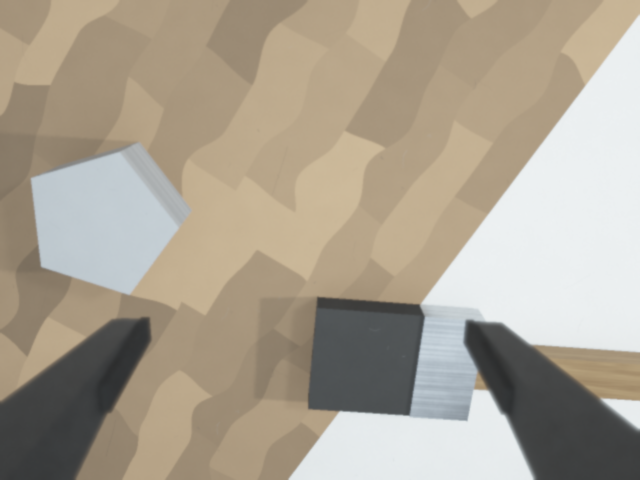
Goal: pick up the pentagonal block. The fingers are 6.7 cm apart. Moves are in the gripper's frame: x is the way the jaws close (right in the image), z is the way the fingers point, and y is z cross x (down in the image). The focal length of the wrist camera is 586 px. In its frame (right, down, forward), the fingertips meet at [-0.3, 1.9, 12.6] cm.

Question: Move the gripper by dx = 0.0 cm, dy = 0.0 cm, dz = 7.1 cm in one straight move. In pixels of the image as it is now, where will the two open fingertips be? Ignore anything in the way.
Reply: [207, 231] and [410, 233]

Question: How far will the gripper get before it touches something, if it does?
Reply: All the way
